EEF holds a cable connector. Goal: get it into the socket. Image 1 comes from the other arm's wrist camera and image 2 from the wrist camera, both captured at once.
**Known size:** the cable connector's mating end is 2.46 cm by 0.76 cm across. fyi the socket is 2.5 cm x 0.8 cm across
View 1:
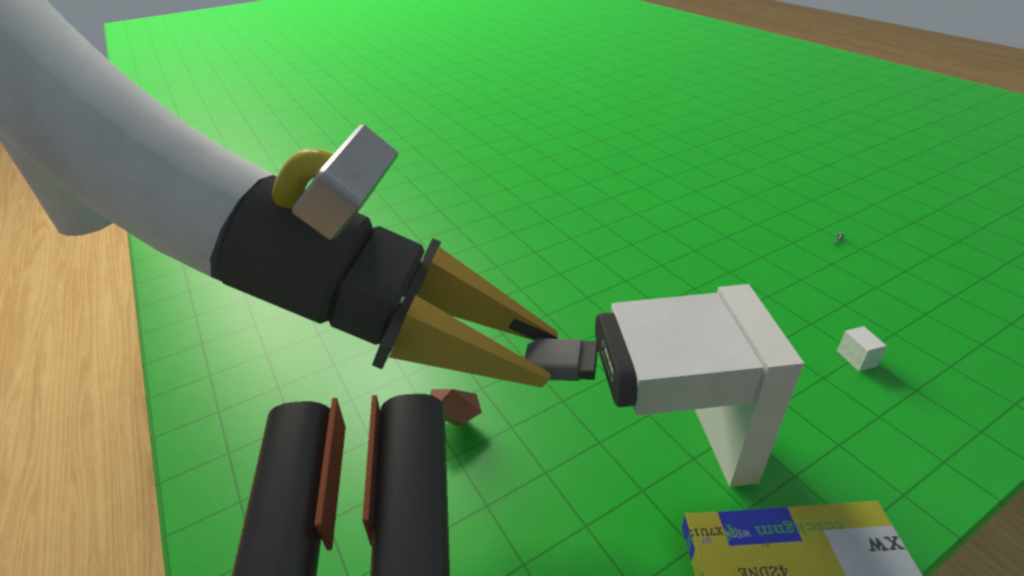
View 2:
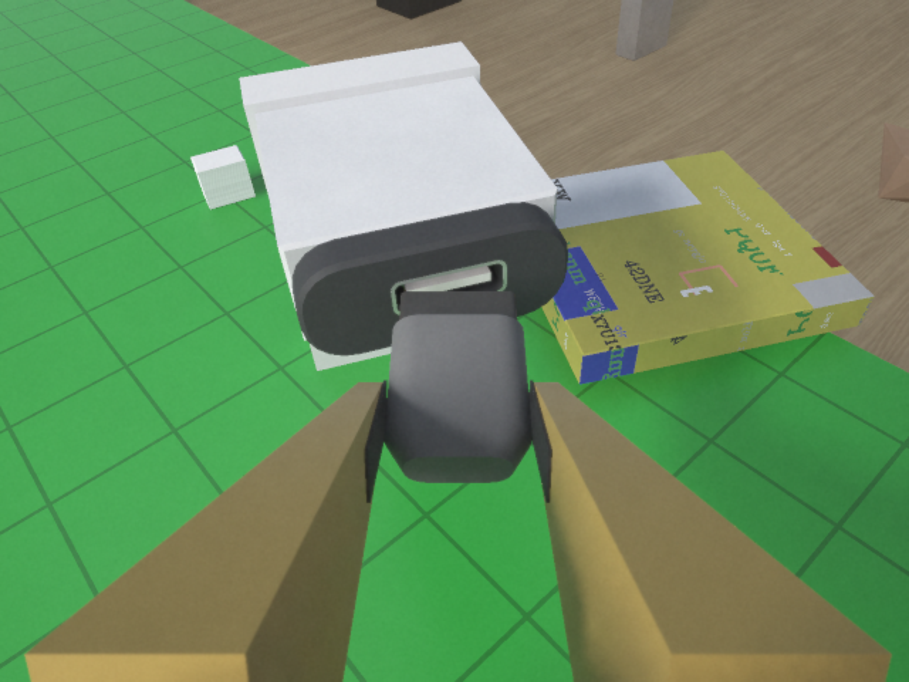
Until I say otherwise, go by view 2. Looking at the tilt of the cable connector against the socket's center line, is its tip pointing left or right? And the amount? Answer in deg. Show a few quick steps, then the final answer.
Tip at [458, 302]
30 mm back along its center line: [458, 419]
If it were straight, that would be at [503, 403]
The difference has a component of 48.3 px left
At about 5.33 px/mm, that's 48.3 / 5.33 = 9.1 mm
Its back end leans asin(9.1 / 30) = 18° that way, so its tip points right
Answer: Right, 18 degrees
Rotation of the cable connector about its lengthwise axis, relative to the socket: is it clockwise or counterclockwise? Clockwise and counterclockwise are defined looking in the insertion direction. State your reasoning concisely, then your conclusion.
Across its tip, its midline runs from [401, 302] to [514, 302]
Matched to the socket, that would run from [401, 303] to [515, 301]
So it's rolled about 2° clockwise
Answer: Clockwise
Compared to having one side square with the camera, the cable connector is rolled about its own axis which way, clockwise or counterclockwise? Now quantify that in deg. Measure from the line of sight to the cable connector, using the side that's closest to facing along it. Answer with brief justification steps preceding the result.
Across its tip, its midline runs from [401, 302] to [514, 302]
Square to the camera, that would run from [401, 302] to [514, 302]
So it's rolled about 0°
Answer: 0 degrees
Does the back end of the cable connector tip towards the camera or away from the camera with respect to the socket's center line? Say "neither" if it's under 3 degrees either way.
neither
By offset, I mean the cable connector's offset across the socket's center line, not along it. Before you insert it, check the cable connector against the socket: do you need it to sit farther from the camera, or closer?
Farther
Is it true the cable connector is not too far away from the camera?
Yes
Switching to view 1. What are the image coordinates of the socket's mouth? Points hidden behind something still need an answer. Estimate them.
[607, 360]
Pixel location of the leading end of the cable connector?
[596, 360]
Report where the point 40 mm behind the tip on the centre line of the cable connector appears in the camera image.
[527, 358]
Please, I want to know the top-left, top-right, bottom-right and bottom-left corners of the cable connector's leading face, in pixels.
[597, 340], [598, 349], [594, 381], [593, 371]
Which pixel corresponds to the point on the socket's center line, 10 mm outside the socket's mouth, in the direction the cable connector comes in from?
[590, 362]
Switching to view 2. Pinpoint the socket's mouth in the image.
[450, 287]
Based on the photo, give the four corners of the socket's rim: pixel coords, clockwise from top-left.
[393, 286], [503, 262], [503, 289], [397, 313]
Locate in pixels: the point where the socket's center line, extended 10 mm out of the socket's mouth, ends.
[463, 316]
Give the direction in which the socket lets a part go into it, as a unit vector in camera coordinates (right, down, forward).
[-0.28, -0.66, 0.70]
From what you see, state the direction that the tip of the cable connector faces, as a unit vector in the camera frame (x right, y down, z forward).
[0.00, -0.77, 0.64]
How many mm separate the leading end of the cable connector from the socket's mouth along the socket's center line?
6.5 mm
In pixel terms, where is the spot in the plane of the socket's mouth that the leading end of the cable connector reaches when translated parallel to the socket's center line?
[450, 284]
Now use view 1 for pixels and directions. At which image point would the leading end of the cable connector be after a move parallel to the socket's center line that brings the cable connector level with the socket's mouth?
[607, 359]
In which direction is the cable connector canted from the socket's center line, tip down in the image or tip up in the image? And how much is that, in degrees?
Down, 7 degrees
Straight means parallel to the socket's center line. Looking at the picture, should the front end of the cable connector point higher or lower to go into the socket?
higher
